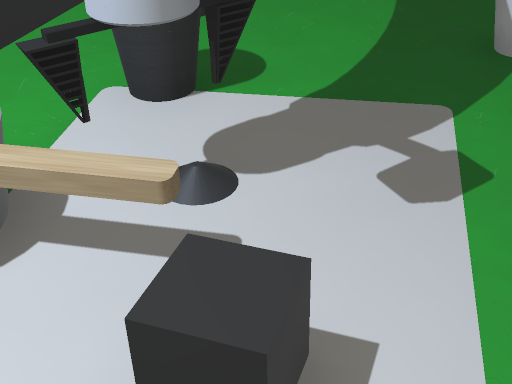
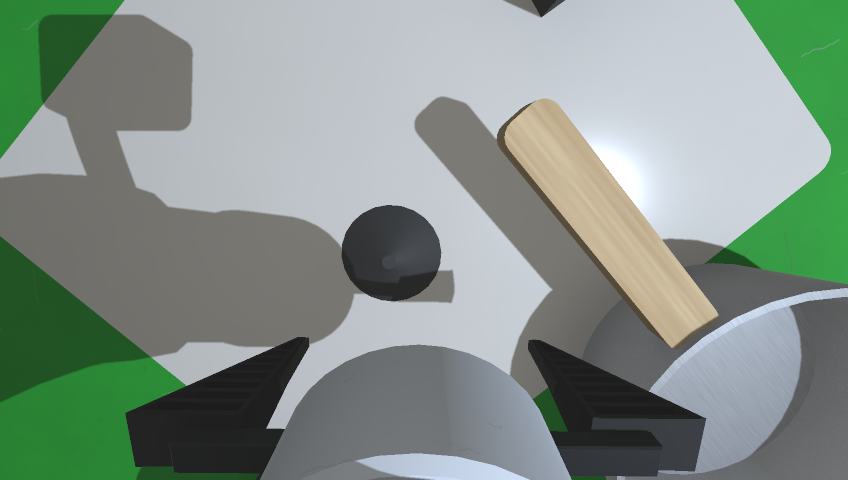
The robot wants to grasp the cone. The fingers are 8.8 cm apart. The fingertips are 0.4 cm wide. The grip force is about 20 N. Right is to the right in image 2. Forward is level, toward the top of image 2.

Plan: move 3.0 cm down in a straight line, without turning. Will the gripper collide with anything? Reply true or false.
false
